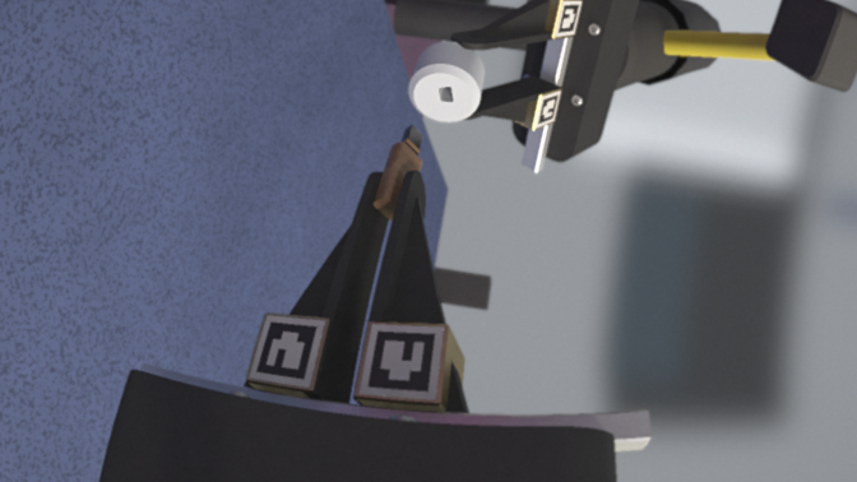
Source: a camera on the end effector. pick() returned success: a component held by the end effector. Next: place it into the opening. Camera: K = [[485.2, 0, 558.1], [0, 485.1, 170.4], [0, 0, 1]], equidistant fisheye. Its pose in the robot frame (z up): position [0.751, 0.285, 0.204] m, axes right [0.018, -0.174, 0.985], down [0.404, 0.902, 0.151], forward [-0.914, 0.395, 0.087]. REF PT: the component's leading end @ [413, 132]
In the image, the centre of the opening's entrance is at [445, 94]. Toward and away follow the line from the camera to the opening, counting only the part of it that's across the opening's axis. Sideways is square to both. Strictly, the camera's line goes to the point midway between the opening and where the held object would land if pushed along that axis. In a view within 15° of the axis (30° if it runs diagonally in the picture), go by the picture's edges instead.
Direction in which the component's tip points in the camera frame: [-0.01, -0.72, 0.70]
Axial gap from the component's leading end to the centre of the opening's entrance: 18 mm
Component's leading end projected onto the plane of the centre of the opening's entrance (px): [424, 95]
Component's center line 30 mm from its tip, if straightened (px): [391, 209]
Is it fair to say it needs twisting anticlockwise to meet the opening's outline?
No
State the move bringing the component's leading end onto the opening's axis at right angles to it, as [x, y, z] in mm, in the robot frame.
[0.1, -1.4, 7.0]
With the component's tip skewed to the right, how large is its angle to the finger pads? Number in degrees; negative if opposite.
0
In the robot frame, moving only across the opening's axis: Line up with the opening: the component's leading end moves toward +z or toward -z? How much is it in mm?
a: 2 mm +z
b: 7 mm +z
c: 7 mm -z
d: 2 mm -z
b
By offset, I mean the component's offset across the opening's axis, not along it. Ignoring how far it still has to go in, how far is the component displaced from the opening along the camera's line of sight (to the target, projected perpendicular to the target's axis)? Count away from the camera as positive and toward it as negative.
+3 mm
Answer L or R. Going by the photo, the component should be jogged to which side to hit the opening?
R
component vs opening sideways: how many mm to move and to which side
6 mm, right
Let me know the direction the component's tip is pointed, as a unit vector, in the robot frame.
[-0.93, -0.37, -0.06]
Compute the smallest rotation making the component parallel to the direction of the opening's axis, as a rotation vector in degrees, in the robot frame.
[0, 0, 0]
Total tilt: 0°
